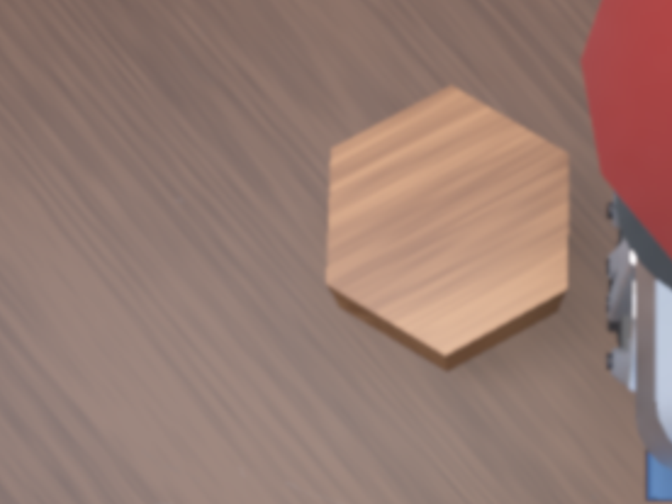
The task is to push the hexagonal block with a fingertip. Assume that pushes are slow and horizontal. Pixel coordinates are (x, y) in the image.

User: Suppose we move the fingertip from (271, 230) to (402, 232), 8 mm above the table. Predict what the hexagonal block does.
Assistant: It slides along with almost no turn.
